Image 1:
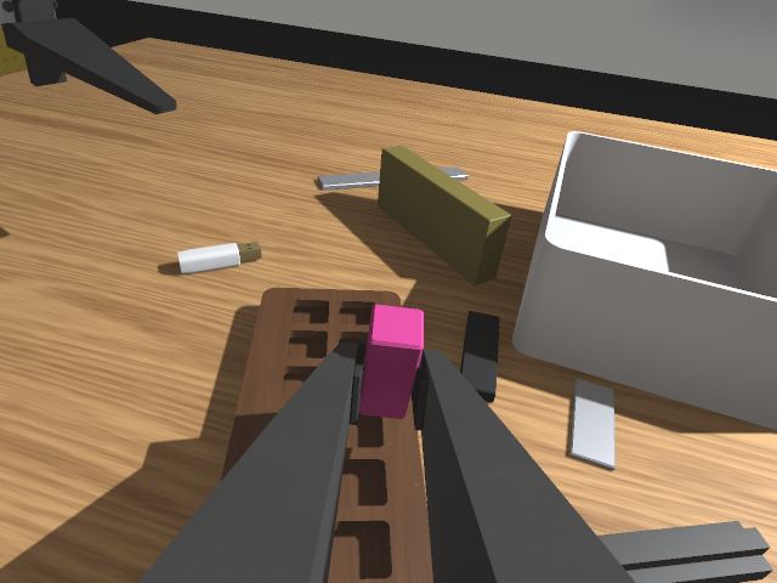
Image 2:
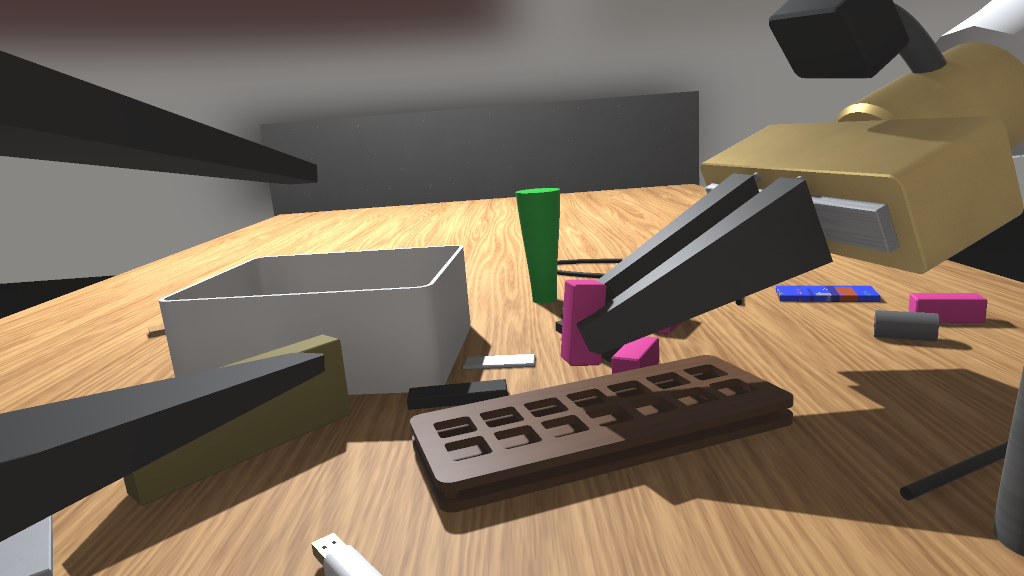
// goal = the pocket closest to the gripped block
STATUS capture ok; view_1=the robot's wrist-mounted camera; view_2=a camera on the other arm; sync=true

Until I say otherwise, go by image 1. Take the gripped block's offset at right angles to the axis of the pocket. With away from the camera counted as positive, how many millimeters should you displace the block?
-1 mm

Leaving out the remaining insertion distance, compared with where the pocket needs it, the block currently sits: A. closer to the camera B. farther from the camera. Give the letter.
B

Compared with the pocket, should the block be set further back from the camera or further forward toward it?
Further forward

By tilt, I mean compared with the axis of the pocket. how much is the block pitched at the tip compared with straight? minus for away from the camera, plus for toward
-7°

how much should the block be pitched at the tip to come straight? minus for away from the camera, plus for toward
+7°

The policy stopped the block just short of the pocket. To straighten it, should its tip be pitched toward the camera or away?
Its tip should be pitched toward the camera.

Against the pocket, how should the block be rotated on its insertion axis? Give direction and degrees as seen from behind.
Anticlockwise 6°

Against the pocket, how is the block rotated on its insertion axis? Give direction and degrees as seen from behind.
Clockwise 6°

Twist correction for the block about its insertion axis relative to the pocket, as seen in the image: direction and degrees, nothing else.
counterclockwise 6°

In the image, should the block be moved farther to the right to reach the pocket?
No

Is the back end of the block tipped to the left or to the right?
right

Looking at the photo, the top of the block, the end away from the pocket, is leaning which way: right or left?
right

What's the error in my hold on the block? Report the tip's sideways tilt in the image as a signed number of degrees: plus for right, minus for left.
-2°
